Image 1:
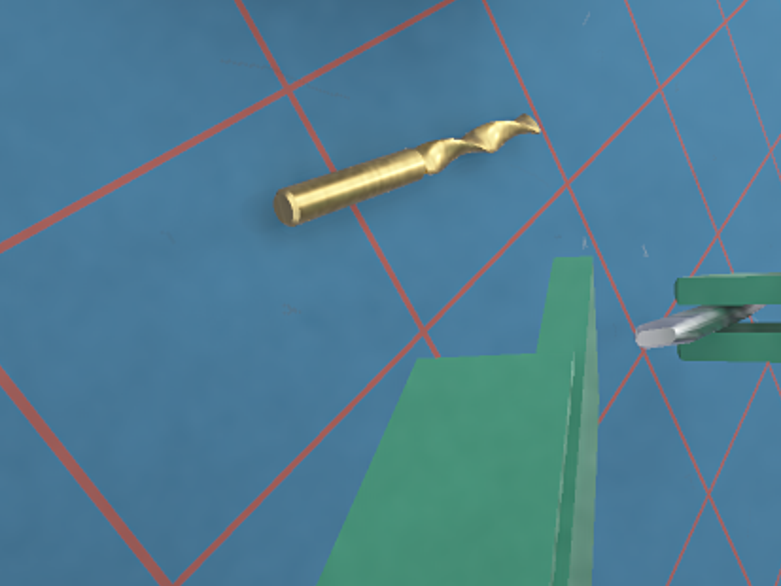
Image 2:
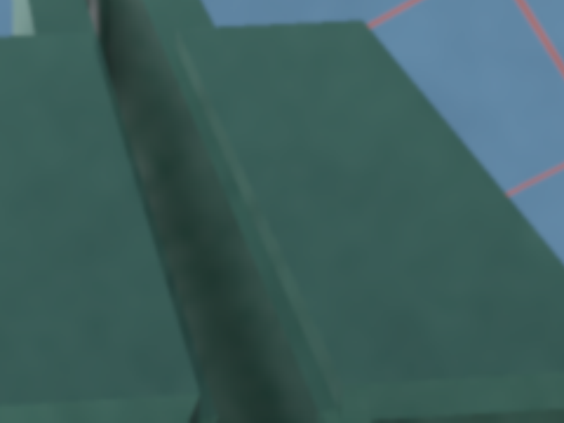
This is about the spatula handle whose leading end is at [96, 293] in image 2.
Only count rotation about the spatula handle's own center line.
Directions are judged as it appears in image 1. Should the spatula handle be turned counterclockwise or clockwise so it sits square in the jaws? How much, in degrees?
7° clockwise
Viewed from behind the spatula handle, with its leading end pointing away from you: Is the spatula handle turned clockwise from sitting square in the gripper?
Yes
